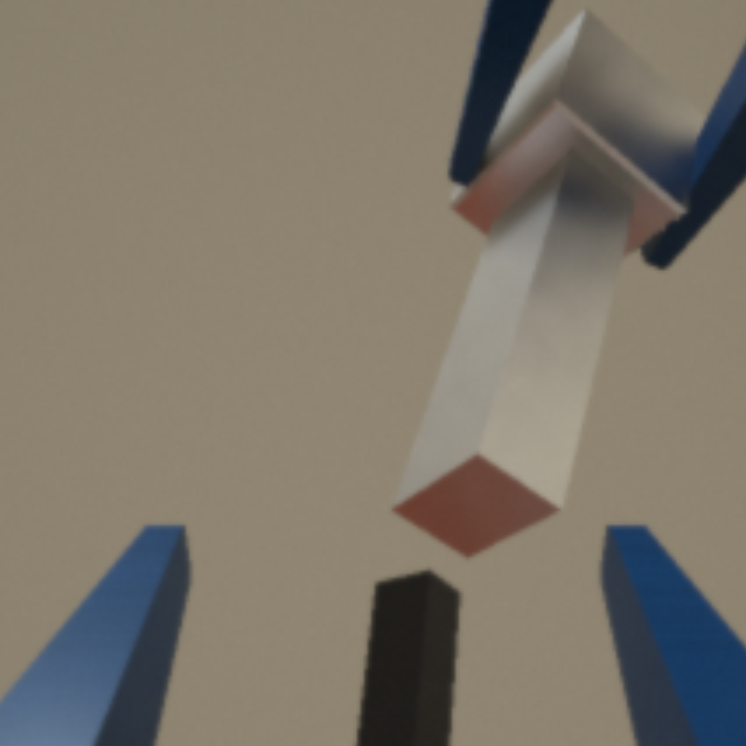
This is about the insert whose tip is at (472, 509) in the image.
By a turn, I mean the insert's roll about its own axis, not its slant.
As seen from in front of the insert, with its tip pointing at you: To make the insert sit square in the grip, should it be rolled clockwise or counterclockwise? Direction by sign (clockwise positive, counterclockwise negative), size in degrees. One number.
-15.2
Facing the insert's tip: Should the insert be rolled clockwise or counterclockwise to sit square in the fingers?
Counterclockwise
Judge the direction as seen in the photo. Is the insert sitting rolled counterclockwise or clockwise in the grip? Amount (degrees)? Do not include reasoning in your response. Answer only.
15.2 degrees clockwise
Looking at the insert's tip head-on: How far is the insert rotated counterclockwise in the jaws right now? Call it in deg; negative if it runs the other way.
-15.2
